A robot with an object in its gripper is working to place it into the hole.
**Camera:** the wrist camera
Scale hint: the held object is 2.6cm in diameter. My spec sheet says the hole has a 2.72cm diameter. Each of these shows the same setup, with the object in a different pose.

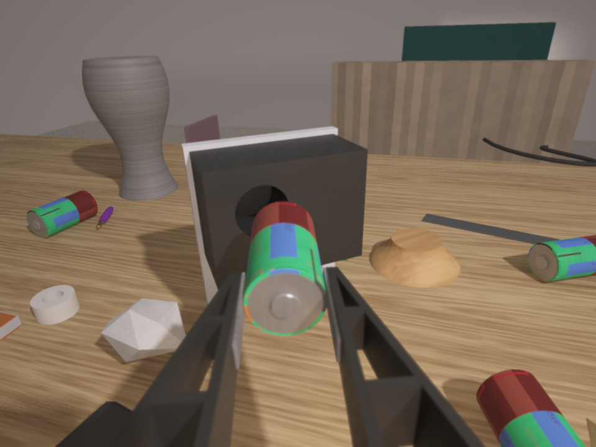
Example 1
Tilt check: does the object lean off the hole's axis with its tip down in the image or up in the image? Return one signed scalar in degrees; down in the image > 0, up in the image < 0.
-1
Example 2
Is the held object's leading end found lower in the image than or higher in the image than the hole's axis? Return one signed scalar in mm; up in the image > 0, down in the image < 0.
+2.3
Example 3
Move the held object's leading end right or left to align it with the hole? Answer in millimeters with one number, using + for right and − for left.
-1.1
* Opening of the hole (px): (262, 211)
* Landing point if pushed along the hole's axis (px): (264, 207)

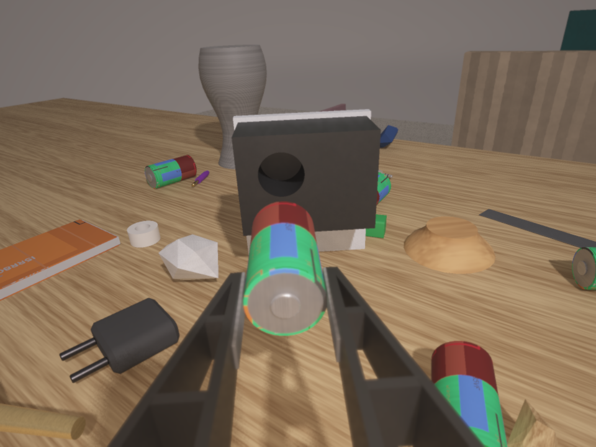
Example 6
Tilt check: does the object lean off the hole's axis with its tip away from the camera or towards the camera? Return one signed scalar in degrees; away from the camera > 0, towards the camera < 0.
0
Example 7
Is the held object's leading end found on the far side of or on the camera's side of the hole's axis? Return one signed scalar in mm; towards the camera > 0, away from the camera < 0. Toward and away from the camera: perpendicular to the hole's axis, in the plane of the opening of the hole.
0.0
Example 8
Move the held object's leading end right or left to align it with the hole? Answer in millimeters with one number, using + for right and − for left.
0.0
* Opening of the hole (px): (281, 175)
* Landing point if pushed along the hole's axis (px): (281, 175)
